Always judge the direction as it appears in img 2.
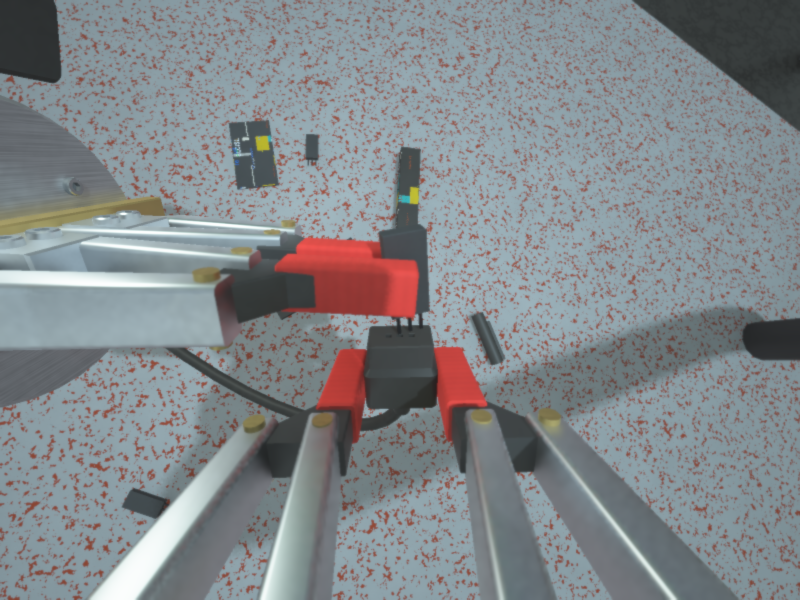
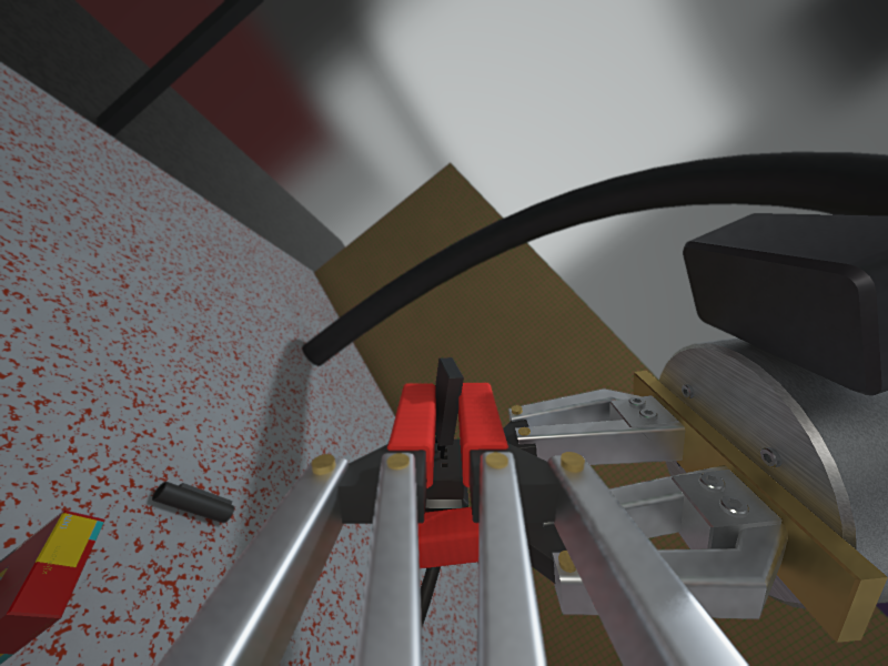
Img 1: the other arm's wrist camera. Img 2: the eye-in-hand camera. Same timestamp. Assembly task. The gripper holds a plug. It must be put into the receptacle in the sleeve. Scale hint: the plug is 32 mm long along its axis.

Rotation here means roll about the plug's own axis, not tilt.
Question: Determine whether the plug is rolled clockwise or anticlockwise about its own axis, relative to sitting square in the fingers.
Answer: Anticlockwise
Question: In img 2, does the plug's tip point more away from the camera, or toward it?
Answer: Away
